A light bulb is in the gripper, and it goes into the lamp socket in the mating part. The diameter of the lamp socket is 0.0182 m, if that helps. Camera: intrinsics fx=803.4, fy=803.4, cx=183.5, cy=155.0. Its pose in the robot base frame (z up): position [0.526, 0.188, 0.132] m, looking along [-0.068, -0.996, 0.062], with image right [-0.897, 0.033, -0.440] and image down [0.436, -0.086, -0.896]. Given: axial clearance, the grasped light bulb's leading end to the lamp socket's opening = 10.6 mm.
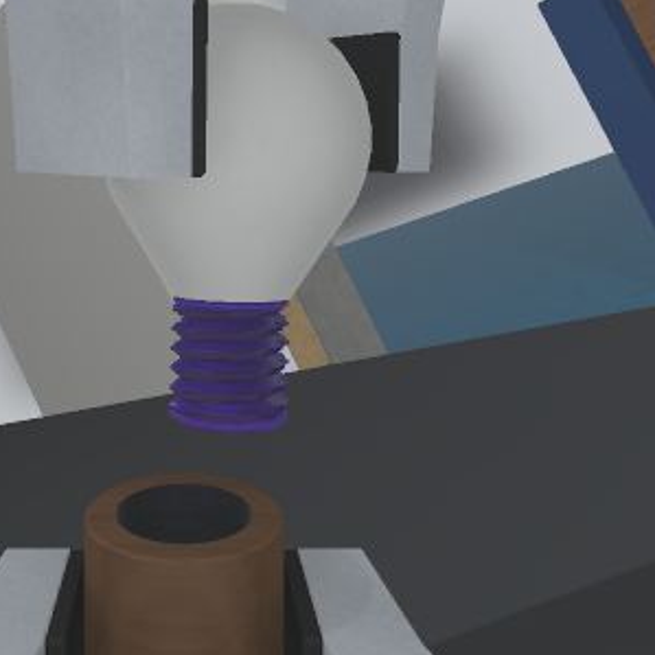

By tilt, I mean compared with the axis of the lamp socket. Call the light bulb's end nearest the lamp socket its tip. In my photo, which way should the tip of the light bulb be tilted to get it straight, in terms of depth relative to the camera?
Away from the camera
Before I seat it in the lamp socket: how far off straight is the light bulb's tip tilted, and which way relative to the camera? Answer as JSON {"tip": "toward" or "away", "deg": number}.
{"tip": "toward", "deg": 4}
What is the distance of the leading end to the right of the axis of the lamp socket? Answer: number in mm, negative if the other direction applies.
6.0
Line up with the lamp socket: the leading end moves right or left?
Left
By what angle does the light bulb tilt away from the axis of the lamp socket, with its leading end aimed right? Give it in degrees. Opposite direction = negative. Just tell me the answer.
-1
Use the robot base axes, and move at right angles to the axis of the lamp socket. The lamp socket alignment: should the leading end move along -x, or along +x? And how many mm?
5.9 mm +x
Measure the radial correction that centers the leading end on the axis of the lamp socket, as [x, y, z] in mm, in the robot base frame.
[5.9, 5.5, 2.4]
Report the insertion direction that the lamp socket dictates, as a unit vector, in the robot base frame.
[0.44, -0.08, -0.90]
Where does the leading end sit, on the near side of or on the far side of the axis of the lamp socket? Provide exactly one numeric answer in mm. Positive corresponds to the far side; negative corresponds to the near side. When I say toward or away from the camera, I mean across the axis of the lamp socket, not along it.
5.9
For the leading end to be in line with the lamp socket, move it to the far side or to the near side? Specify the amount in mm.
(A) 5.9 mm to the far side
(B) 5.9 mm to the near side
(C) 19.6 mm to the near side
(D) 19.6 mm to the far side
B
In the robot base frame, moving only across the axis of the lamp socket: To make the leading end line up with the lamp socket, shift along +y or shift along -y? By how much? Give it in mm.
5.5 mm +y
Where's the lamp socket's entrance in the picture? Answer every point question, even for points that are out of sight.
[184, 511]
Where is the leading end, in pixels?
[228, 417]
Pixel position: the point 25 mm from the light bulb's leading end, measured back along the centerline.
[231, 238]
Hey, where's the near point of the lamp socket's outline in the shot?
[181, 544]
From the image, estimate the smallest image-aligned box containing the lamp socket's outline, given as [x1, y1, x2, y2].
[115, 483, 251, 544]
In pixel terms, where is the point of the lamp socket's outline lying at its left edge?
[116, 510]
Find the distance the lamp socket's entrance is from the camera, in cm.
11.7 cm
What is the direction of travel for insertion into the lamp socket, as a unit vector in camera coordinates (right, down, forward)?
[0.00, 1.00, 0.00]
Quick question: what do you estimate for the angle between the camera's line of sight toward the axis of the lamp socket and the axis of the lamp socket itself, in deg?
66
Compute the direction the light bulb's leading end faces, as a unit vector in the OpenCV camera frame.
[-0.03, 1.00, -0.07]
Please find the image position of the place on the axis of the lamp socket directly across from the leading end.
[184, 431]
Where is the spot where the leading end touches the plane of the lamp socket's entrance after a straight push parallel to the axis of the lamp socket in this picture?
[228, 493]
